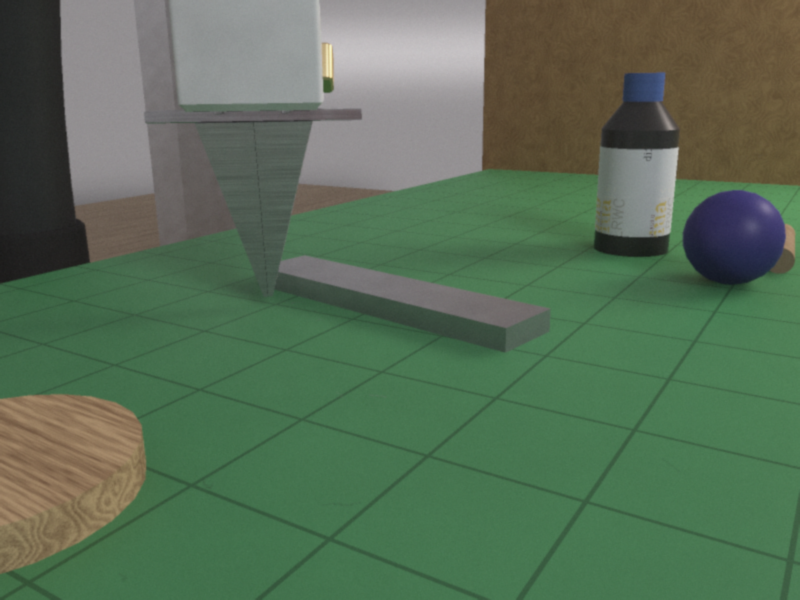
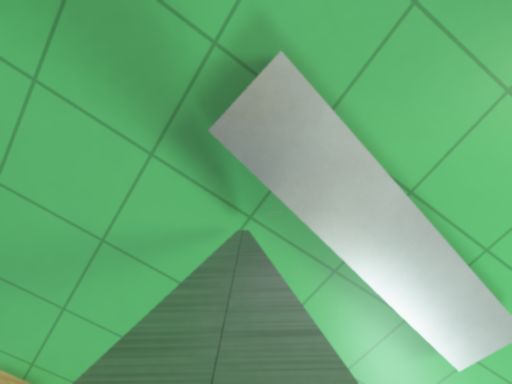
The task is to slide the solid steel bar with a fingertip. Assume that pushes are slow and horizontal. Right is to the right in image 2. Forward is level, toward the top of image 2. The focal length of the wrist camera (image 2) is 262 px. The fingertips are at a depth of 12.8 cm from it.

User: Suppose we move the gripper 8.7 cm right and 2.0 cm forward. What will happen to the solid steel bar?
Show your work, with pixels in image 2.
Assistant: The push goes from (243, 233) to (431, 195).
In image 2, it goes mostly right.
The center of mass is at (383, 239).
The push's line passes above the center of mass.
Pushing right, above the center of mass, turns it clockwise.
Answer: It slides, and turns clockwise by about 30° (seen from above).

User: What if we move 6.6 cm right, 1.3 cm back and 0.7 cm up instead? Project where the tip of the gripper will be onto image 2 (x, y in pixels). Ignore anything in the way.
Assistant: (380, 264)

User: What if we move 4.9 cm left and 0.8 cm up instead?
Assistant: (135, 241)
